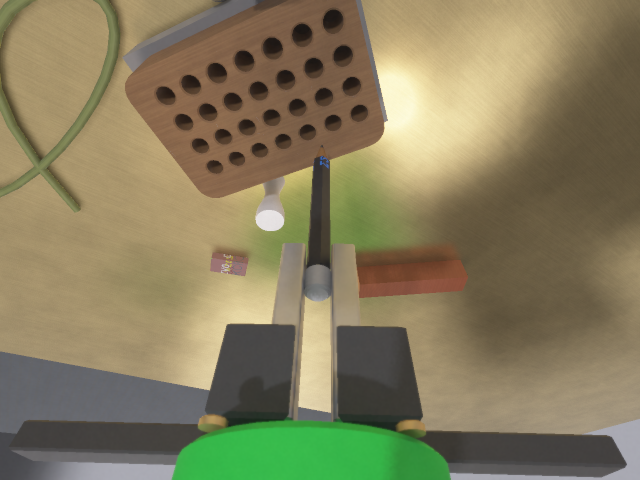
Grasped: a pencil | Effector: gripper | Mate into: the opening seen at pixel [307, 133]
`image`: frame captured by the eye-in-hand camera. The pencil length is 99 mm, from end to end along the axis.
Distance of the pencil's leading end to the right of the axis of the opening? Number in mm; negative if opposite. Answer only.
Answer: 7.1
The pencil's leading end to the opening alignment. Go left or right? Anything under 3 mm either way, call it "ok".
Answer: Left
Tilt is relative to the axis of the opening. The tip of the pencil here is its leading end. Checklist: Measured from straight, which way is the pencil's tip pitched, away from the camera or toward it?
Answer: The tip is pitched 2° away from the camera.
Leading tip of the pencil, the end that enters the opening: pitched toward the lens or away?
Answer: Away
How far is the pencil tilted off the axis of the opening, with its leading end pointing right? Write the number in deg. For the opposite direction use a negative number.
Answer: 4
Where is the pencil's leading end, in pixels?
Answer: (321,145)
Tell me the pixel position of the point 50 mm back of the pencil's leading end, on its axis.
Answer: (320,202)
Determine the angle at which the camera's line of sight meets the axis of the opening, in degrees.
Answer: 27°
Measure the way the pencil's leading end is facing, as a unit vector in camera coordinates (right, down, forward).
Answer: [0.02, -0.69, 0.72]
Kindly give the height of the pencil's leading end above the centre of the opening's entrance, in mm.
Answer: 14.4 mm
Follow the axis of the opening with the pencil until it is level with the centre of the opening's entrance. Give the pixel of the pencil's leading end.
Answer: (320,132)
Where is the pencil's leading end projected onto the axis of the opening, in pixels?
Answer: (308,146)
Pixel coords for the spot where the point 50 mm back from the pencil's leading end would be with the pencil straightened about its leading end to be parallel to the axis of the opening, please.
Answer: (328,205)
